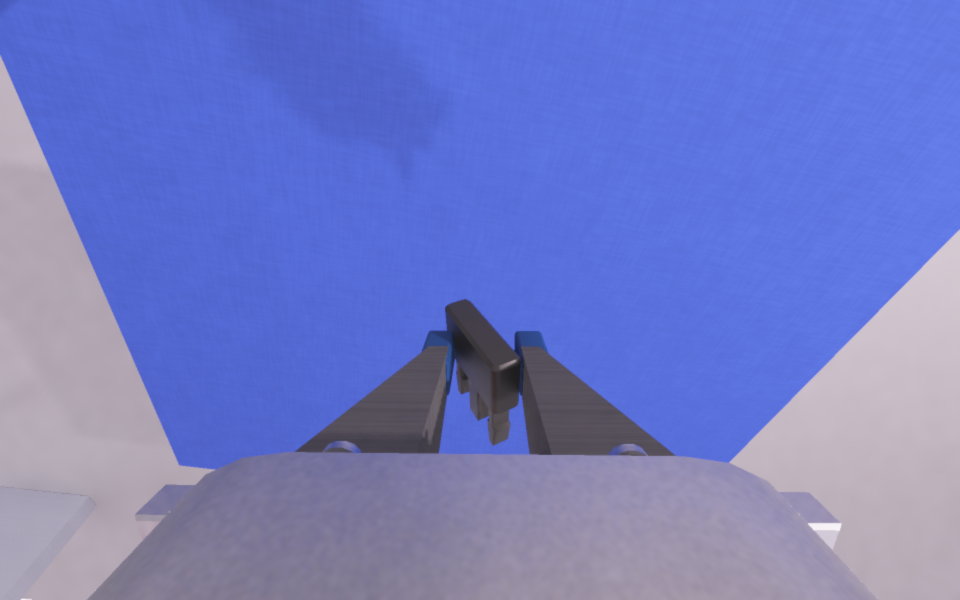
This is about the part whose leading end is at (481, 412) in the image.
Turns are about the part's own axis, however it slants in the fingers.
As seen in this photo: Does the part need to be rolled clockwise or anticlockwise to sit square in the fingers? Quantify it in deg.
clockwise, 27.9°

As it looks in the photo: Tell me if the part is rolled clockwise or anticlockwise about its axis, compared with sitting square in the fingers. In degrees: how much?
anticlockwise, 27.9°

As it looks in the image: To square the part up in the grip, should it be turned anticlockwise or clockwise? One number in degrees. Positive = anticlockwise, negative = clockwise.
-27.9

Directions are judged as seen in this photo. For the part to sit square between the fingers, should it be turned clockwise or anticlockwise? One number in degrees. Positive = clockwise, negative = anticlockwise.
+27.9
